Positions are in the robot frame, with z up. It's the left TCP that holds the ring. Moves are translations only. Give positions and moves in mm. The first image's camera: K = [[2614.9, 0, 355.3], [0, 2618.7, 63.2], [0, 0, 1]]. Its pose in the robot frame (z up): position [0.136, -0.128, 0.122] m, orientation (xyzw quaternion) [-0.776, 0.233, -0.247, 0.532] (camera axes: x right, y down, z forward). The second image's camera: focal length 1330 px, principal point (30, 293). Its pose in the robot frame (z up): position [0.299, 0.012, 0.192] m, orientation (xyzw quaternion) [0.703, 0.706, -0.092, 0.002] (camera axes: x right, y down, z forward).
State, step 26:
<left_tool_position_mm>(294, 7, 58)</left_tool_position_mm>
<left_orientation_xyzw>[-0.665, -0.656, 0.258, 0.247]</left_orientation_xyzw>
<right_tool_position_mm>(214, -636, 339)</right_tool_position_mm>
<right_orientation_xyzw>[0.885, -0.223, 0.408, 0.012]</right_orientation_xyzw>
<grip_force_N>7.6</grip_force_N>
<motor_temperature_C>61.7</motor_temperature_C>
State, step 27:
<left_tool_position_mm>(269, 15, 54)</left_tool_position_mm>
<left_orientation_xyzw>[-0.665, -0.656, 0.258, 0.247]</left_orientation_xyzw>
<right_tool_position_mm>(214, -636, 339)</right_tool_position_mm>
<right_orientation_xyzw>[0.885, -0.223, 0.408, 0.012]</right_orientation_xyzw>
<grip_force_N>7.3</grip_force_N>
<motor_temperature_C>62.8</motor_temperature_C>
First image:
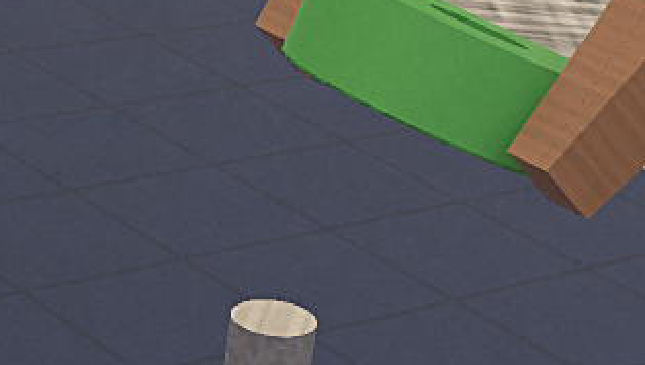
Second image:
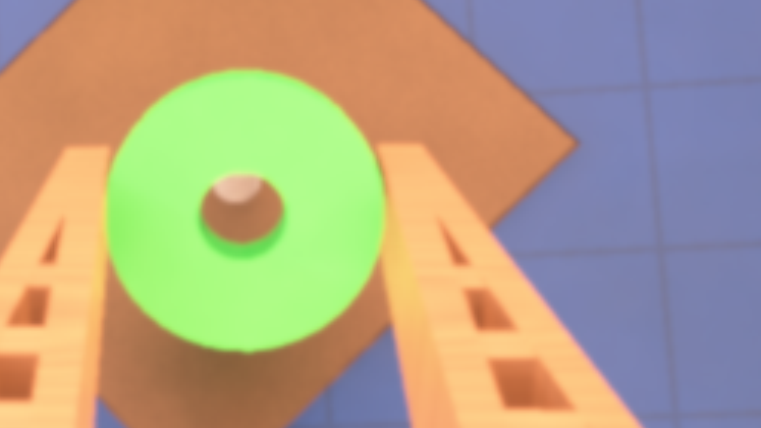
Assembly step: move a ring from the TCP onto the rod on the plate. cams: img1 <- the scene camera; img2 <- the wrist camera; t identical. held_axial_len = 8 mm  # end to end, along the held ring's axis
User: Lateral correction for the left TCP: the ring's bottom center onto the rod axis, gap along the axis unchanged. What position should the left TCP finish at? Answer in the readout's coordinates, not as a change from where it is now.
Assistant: (255, 16, 54)
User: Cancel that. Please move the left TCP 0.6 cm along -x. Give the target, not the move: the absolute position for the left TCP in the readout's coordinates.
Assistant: (263, 15, 54)
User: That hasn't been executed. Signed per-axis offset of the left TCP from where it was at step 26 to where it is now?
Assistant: (-25, 8, -4)
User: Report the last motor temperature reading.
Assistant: 62.8 C
